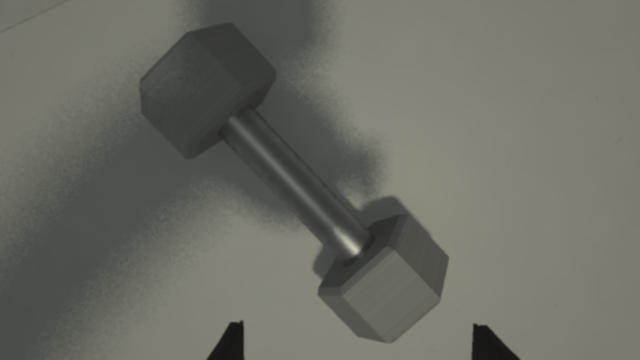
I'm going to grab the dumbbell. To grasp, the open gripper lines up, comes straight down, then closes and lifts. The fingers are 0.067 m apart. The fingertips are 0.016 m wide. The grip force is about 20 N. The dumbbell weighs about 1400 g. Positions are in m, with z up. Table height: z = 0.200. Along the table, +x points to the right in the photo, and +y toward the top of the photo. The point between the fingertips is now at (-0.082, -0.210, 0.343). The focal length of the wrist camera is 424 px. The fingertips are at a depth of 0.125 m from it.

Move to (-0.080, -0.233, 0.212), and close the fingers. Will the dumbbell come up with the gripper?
No.

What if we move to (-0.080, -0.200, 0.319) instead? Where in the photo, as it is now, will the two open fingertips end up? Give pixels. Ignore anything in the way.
(262, 287) and (455, 289)

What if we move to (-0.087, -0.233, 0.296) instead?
(255, 341) and (418, 343)

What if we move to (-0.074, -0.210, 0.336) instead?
(274, 336) and (491, 339)

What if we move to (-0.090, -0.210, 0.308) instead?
(241, 300) and (419, 302)

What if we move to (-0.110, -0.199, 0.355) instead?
(127, 332) and (380, 335)

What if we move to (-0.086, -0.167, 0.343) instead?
(228, 206) and (465, 208)
